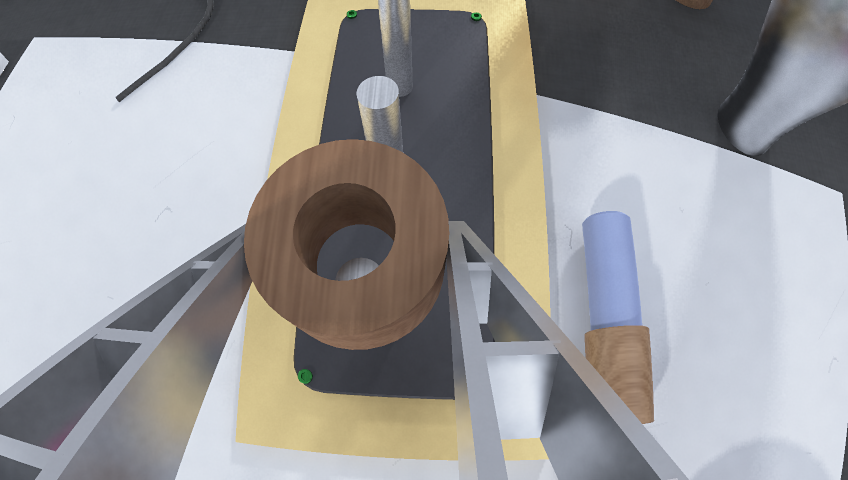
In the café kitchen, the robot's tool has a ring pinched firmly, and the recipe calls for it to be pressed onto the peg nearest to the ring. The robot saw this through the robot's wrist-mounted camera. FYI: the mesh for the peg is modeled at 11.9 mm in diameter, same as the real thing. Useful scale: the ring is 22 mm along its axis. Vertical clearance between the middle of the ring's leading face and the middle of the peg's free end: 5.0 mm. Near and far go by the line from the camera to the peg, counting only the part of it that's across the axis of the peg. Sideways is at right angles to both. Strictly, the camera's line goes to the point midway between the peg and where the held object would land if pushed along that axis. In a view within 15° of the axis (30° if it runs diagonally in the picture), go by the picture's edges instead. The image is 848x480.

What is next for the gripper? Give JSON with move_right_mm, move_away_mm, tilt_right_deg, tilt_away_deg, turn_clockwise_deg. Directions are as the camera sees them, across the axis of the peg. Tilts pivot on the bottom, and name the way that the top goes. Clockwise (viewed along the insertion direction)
{"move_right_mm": -1.4, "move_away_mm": -2.4, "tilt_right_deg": 0, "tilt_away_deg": 0, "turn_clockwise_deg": 0}
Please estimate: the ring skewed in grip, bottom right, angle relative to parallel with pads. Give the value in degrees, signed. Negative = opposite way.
0.0
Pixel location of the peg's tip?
(359, 281)
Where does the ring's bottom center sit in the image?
(358, 264)
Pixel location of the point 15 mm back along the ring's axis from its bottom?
(348, 242)
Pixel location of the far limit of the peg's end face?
(349, 260)
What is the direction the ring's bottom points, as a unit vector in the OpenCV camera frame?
[0.00, 0.34, 0.94]
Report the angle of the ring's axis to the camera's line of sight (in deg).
18.4
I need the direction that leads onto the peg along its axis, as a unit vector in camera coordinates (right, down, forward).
[0.00, 0.34, 0.94]
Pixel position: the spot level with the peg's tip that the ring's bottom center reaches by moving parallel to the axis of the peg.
(361, 270)
